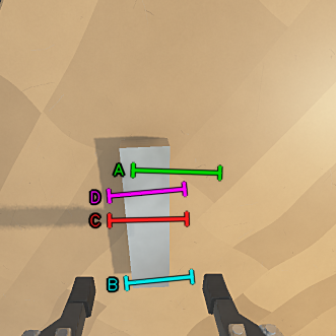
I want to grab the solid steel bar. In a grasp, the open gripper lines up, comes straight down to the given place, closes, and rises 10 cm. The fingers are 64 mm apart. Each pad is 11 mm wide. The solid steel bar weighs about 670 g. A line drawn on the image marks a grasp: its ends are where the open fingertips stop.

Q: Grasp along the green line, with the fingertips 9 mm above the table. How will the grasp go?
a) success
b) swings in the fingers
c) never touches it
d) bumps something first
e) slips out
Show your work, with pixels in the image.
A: Open fingertips: (133, 170) and (219, 172)
Way in: a finger hits the solid steel bar at (131, 182).
Answer: d
